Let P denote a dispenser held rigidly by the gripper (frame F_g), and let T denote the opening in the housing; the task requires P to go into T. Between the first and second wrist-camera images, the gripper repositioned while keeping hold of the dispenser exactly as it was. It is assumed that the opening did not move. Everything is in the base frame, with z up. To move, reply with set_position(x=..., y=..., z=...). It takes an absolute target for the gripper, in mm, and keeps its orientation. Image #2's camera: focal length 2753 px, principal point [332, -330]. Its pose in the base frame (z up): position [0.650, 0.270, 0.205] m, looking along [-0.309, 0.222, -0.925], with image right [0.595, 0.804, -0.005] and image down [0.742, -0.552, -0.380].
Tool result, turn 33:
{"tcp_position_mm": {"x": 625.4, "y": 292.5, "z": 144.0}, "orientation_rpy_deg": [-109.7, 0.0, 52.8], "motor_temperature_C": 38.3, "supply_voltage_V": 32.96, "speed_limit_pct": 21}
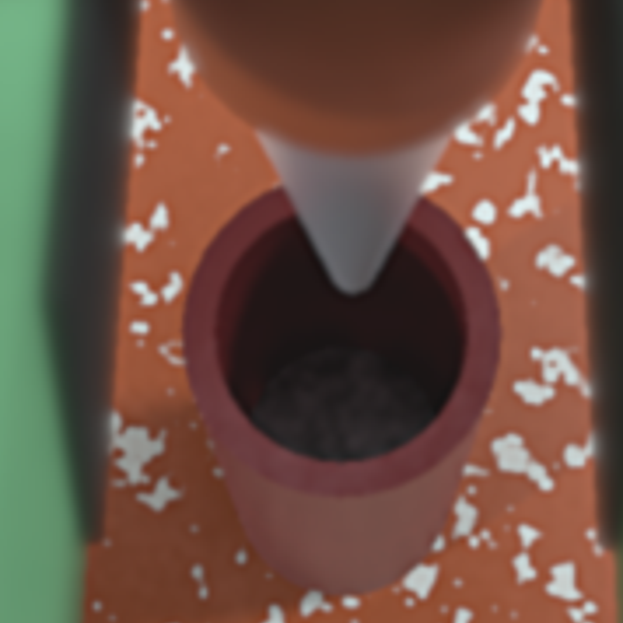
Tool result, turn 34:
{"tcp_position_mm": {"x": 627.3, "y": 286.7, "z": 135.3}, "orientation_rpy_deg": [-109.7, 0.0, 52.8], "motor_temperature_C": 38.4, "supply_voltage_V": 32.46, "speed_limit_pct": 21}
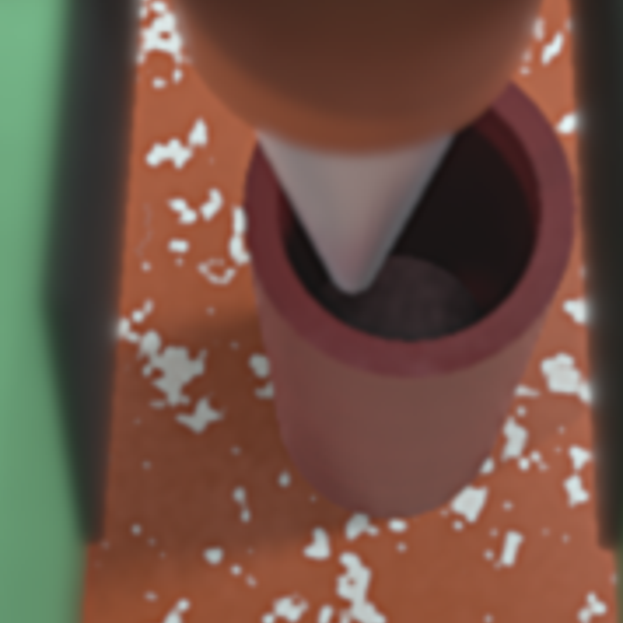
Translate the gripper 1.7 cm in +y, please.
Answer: set_position(x=627.3, y=303.7, z=135.3)

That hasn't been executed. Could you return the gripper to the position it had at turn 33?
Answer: set_position(x=625.4, y=292.5, z=144.0)
